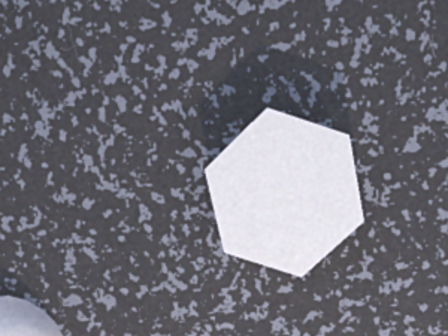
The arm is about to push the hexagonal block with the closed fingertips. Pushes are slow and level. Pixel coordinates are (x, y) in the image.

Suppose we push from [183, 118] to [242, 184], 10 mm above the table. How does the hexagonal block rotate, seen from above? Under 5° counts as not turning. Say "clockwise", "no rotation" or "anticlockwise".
anticlockwise
